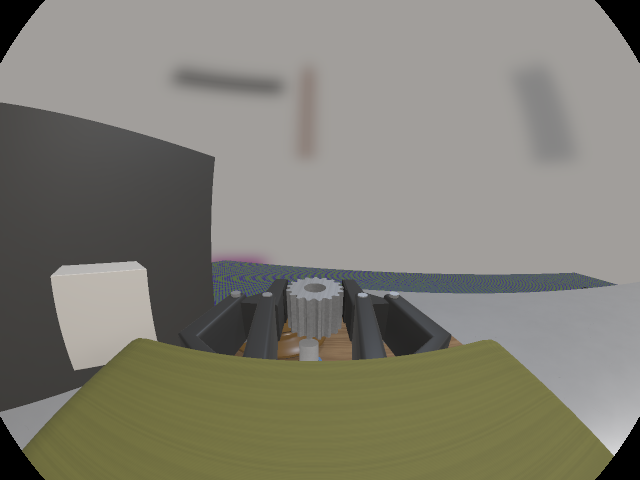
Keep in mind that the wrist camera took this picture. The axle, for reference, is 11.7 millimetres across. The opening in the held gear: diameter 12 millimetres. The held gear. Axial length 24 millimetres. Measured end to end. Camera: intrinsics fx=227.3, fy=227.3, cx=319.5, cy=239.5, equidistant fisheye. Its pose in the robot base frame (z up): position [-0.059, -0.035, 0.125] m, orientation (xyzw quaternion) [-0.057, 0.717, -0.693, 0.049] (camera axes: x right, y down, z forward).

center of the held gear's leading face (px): [314, 323]
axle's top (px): [308, 342]
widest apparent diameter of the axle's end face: 19 px
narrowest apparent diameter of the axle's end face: 9 px
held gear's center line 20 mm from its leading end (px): [314, 293]
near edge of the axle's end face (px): [308, 347]
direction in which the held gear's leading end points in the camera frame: [-0.01, 0.98, 0.21]
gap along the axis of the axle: 13.6 mm
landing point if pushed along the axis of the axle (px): [314, 344]
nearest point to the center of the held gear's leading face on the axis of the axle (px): [308, 322]
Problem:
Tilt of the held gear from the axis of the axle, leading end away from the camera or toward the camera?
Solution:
away
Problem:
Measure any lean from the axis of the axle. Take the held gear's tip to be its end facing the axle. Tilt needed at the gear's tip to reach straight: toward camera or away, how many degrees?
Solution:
Toward, 10°
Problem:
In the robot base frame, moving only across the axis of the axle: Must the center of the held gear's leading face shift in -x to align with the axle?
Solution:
no
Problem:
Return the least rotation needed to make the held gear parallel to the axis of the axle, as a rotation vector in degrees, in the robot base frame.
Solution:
[10, 2, 0]
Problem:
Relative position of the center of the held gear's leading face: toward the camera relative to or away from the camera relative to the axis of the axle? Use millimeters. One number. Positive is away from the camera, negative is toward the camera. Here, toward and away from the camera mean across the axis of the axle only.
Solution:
-1.8
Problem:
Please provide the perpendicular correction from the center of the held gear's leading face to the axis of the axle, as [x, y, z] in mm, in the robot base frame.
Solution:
[4.0, -1.1, 0.0]
